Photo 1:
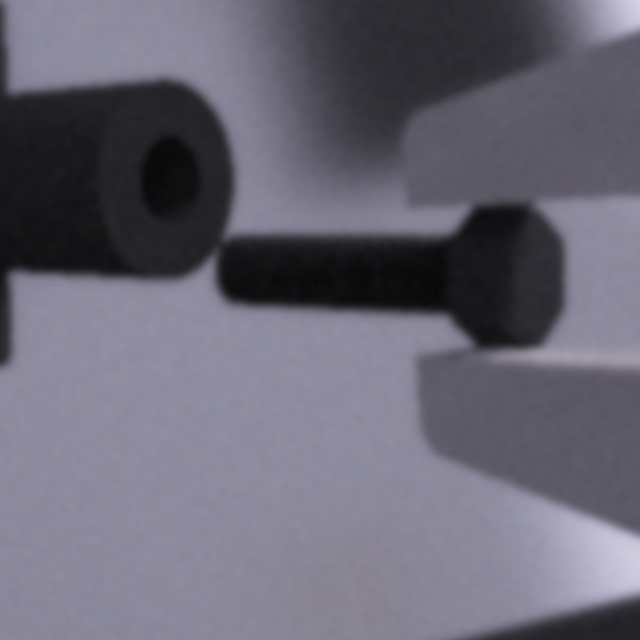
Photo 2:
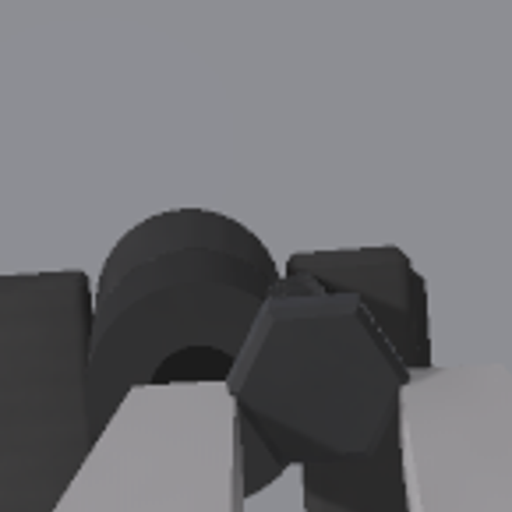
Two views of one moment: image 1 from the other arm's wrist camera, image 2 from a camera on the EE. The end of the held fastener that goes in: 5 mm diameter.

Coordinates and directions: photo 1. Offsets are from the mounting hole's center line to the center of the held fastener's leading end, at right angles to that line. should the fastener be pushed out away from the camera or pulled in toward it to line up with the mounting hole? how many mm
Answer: pulled in toward the camera, 4.8 mm

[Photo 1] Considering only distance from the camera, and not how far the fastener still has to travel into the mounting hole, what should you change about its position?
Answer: Move it closer to the camera

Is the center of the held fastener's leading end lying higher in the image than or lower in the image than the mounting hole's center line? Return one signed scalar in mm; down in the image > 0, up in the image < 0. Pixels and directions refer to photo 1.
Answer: +5.8

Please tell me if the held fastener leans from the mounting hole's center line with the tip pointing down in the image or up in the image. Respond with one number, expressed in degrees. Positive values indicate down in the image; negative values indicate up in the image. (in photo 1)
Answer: +1

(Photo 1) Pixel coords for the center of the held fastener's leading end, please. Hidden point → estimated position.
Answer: (235, 269)

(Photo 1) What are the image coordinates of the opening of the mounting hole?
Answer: (171, 180)

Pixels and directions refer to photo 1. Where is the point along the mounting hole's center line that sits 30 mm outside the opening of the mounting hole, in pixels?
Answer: (631, 172)

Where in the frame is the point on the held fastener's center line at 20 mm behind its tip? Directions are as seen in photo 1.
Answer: (513, 276)

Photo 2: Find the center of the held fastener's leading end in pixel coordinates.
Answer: (301, 315)

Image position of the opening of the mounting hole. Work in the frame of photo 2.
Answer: (199, 395)

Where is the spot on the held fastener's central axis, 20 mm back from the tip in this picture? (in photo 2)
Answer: (317, 380)

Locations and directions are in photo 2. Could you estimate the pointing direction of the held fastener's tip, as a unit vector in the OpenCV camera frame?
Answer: [0.04, -0.10, 0.99]

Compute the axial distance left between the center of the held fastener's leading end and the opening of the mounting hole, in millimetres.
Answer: 1.6 mm

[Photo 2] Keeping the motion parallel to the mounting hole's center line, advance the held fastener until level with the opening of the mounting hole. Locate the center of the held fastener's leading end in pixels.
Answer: (299, 310)

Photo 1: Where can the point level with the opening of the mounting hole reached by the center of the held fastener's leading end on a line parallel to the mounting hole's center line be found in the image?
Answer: (217, 268)
